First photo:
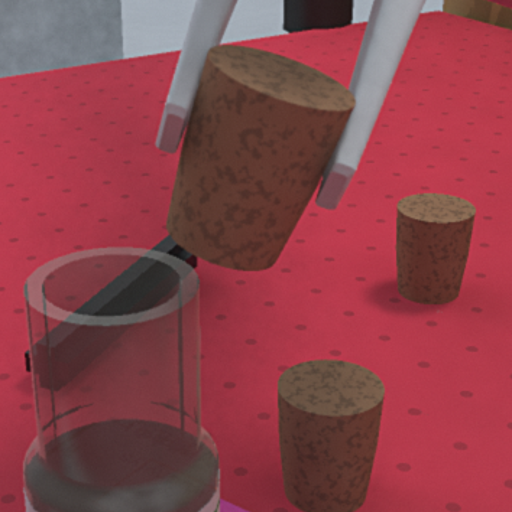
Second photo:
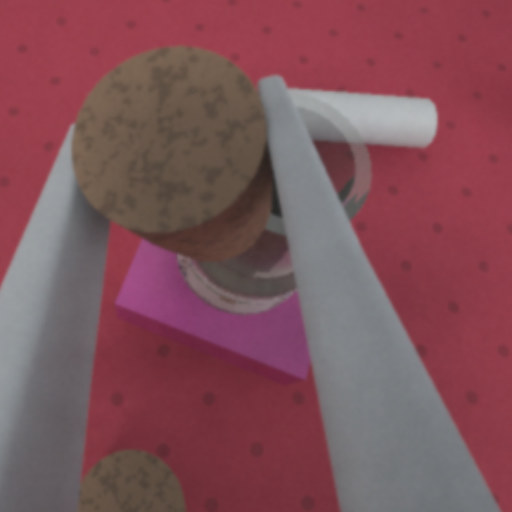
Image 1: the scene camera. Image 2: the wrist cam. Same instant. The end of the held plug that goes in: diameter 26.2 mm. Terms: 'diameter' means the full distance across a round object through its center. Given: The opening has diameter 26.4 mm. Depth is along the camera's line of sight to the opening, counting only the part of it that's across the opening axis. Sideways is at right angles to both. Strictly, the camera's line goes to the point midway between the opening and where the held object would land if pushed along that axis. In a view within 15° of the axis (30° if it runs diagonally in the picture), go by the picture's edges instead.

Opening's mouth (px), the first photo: x=111, y=283
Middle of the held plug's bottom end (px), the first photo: x=221, y=240
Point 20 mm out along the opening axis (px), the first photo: x=106, y=184
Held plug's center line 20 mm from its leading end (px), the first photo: x=256, y=146
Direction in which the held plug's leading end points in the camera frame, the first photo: [-0.29, 0.84, 0.46]
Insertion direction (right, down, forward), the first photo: [0.02, 0.89, 0.45]
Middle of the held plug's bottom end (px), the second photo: x=212, y=202
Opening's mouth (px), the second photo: x=293, y=160
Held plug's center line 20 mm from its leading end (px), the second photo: x=188, y=167
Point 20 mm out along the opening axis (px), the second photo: x=321, y=114
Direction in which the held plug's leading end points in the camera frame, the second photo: [0.24, 0.37, 0.90]
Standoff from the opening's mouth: 5.9 mm
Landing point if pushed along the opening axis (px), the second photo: x=208, y=213
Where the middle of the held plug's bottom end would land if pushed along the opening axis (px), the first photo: x=221, y=267

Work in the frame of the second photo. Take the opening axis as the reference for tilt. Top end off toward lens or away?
toward

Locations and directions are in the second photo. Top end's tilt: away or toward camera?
toward

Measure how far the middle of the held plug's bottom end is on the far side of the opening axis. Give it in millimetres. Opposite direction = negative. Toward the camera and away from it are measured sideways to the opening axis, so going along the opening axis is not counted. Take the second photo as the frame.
-19.1

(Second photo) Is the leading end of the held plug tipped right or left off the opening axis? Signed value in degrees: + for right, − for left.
14

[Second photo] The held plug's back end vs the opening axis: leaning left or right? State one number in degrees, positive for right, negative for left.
-14

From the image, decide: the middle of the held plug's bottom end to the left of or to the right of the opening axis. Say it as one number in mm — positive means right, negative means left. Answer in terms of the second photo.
-10.7

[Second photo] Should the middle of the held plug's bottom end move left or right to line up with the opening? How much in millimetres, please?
10.7 mm right

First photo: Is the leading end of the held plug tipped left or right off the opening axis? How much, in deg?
18 deg left

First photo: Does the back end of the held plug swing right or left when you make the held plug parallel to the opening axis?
Left
